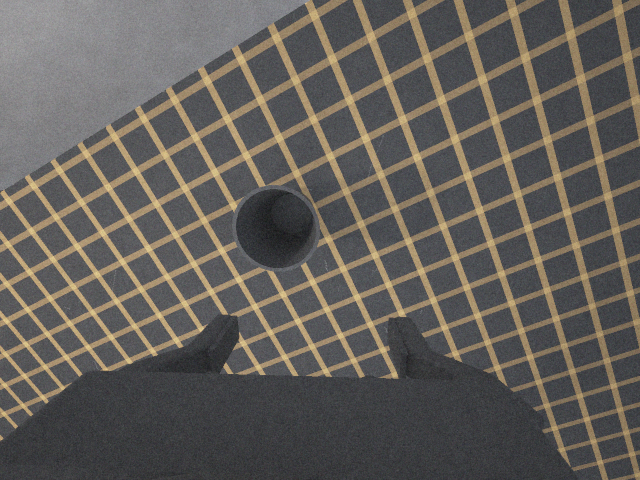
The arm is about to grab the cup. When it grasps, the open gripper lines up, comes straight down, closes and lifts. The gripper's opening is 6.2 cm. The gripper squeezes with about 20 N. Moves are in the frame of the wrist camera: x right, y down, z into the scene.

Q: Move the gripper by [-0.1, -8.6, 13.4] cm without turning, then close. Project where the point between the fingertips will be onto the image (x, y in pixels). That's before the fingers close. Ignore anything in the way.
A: [315, 185]

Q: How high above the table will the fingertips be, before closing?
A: 7.3 cm

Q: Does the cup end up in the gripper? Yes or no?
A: No

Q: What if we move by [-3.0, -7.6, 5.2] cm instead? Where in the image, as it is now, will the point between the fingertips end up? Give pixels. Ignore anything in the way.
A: [264, 175]

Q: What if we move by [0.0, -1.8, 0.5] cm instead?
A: [312, 283]

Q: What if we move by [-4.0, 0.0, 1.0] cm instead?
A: [225, 320]

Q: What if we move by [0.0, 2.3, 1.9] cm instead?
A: [313, 362]

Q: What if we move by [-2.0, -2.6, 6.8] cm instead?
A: [285, 255]

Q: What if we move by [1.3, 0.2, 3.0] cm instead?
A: [338, 312]

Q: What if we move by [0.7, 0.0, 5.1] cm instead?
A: [325, 300]
